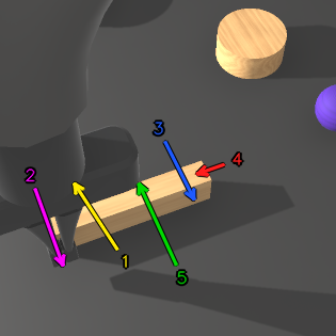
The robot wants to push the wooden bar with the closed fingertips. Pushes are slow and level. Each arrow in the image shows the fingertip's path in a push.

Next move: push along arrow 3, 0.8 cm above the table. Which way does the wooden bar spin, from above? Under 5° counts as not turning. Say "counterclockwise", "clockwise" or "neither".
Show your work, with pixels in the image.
The push goes from (165, 142) to (193, 198).
In the image, it goes mostly down.
The center of mass is at (128, 206). Projected to the push's height, it's at (129, 210).
The push's line passes right of the center of mass.
Pushing down, right of the center of mass, turns it clockwise.
Answer: clockwise
